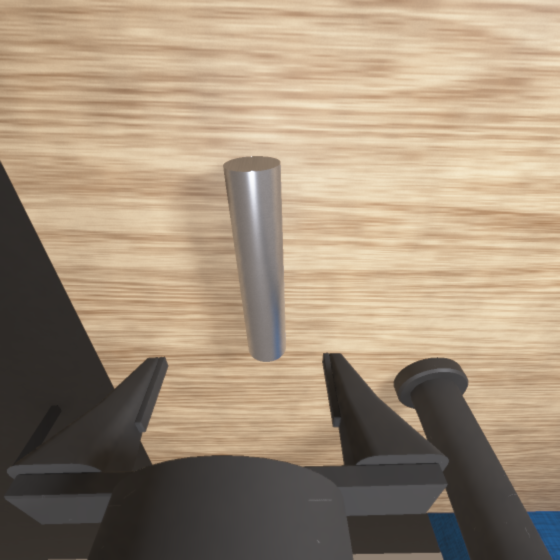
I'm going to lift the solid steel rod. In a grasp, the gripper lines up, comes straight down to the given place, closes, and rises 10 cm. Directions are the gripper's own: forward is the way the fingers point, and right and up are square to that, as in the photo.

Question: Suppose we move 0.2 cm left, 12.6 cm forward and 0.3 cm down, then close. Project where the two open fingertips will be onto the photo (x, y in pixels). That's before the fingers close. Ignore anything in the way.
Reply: (212, 232) and (297, 230)

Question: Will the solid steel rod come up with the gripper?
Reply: No.
